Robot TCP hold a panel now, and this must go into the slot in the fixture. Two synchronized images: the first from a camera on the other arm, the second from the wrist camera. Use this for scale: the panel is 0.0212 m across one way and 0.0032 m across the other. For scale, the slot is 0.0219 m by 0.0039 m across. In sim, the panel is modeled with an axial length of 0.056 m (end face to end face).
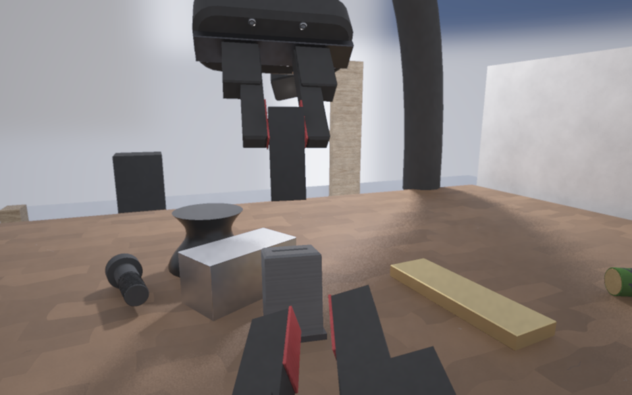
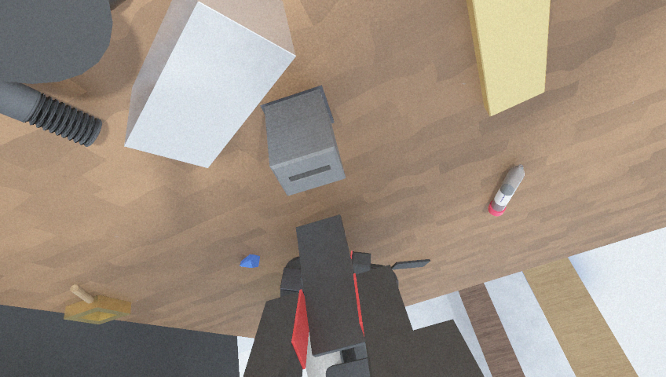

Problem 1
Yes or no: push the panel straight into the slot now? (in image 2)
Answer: Yes. It's lined up and straight, so slide it straight in.
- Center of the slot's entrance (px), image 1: (290, 249)
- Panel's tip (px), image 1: (288, 200)
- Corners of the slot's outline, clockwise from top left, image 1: (271, 250), (307, 247), (308, 249), (272, 251)
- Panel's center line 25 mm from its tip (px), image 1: (287, 158)
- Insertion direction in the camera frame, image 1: [0.02, 1.00, 0.09]
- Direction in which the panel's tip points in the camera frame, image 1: [0.03, 1.00, 0.09]
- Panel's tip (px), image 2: (318, 222)
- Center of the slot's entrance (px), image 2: (309, 173)
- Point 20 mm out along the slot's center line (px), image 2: (315, 204)
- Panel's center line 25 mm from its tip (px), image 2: (327, 271)
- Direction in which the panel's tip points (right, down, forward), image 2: [-0.17, -0.76, 0.62]
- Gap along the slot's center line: 30.1 mm
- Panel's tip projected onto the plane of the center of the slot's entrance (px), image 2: (309, 174)
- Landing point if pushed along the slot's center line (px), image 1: (290, 249)
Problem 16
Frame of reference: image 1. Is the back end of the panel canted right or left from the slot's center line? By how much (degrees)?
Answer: 0.2° left
